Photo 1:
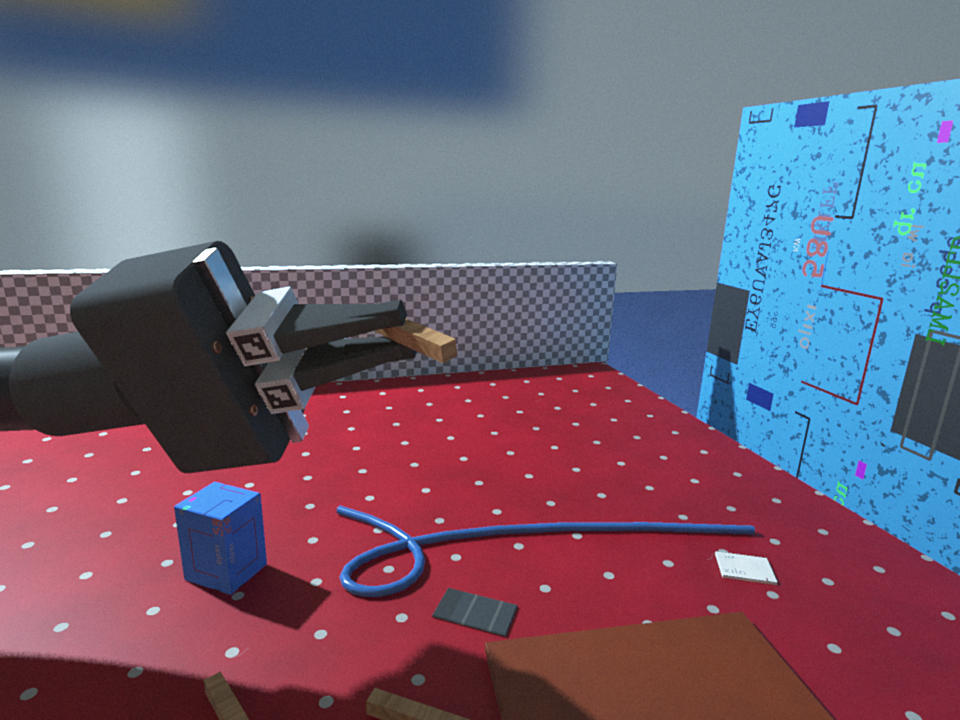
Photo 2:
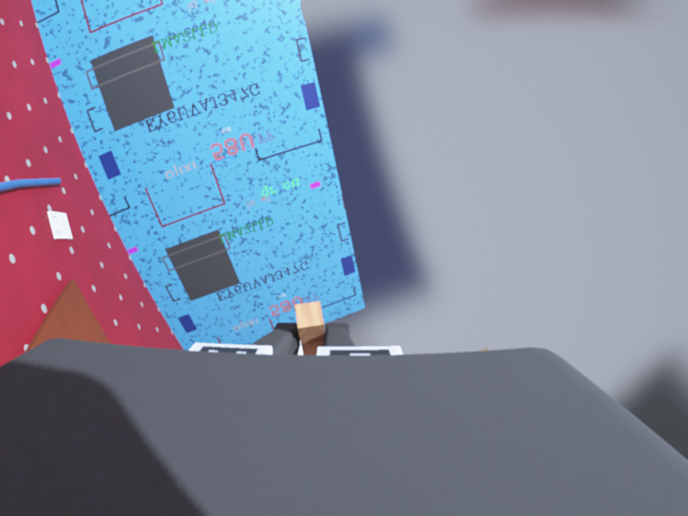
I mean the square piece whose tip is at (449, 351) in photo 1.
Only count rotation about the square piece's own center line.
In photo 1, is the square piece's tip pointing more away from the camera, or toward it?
Toward
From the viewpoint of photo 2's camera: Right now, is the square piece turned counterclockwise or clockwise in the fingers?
Counterclockwise
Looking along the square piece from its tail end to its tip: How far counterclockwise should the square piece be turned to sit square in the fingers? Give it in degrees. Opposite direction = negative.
-10
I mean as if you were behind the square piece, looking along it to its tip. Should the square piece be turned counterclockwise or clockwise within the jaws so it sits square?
Clockwise
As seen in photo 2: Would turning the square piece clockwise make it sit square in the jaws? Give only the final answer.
Yes
